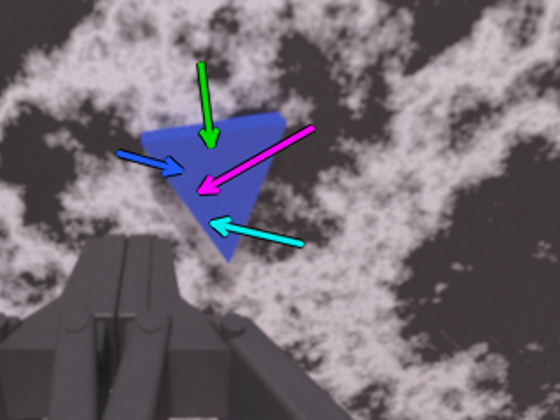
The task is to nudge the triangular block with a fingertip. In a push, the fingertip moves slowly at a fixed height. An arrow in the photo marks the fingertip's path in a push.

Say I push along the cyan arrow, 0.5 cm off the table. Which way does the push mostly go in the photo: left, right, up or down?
left

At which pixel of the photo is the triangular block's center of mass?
(216, 173)

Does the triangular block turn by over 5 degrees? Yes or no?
Yes
